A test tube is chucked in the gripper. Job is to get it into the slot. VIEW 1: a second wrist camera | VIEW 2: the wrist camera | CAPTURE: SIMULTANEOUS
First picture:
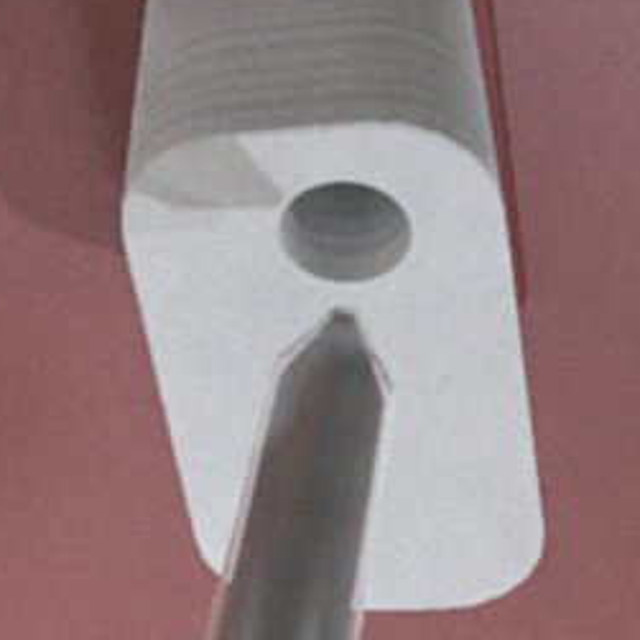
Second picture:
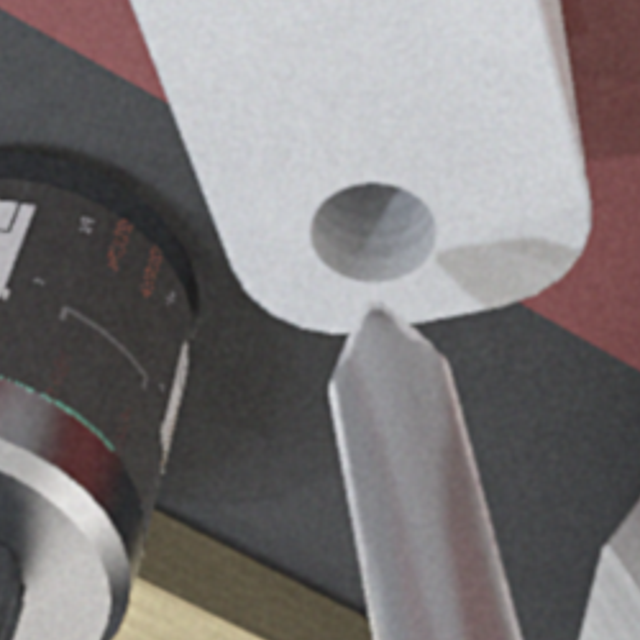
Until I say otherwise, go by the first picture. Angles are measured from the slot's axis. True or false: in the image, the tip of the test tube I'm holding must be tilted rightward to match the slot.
False

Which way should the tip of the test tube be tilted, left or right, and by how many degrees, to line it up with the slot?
Left, 9 degrees
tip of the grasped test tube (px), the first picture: (346, 315)
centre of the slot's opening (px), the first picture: (344, 232)
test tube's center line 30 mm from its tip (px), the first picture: (293, 582)
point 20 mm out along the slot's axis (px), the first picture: (351, 387)
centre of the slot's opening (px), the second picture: (373, 233)
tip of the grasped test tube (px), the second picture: (374, 311)
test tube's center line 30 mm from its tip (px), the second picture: (433, 576)
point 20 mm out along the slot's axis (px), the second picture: (371, 383)
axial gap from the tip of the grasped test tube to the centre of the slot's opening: 11.1 mm
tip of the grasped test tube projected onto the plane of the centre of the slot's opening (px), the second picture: (375, 232)
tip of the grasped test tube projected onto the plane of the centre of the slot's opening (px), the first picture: (342, 233)
